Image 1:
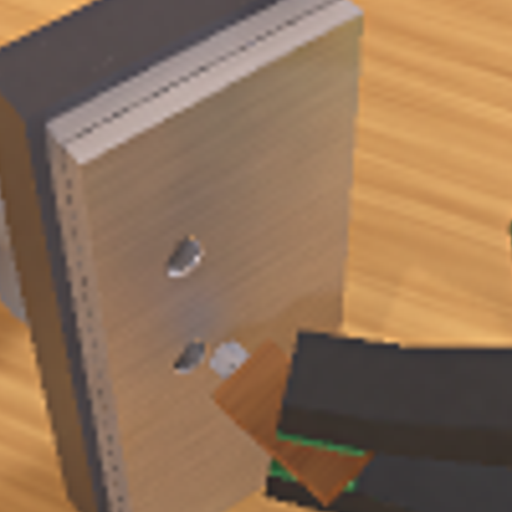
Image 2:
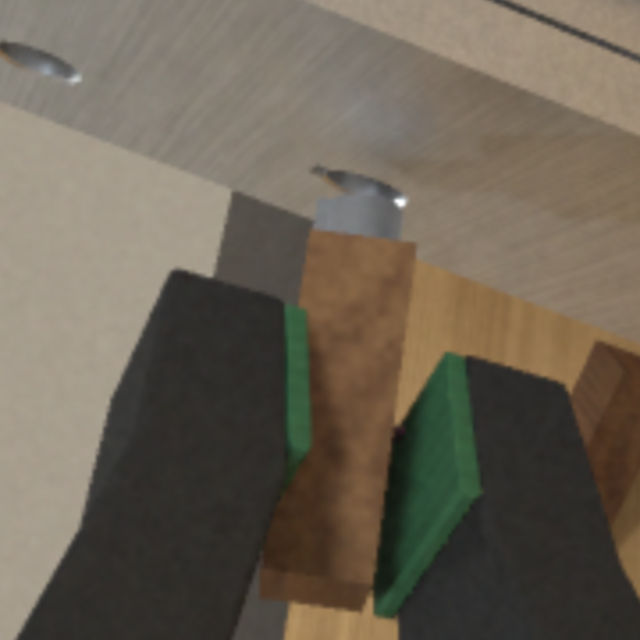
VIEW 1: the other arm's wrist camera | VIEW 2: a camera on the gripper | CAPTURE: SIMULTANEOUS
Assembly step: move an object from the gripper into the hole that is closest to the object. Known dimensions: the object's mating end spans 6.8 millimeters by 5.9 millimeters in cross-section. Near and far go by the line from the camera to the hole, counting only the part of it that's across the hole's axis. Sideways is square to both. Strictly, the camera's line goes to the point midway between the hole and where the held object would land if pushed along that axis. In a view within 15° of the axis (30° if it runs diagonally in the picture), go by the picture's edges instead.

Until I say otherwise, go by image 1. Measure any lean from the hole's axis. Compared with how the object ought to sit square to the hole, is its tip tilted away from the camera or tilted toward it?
Toward it

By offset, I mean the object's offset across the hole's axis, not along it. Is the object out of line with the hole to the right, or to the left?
right

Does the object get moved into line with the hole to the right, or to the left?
left

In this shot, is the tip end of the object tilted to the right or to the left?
It's tilted to the left.
